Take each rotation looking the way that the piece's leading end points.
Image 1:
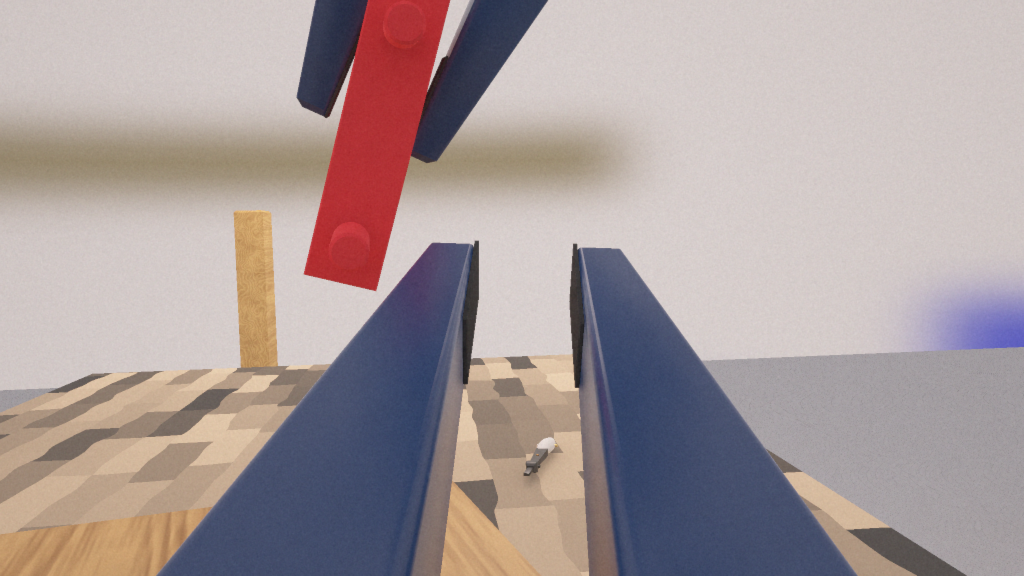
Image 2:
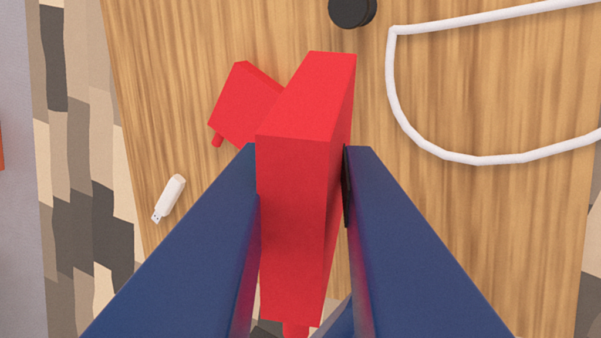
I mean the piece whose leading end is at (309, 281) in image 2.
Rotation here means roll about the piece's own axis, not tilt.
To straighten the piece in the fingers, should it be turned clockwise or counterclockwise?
Counterclockwise

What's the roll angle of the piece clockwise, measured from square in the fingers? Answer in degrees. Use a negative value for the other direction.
9
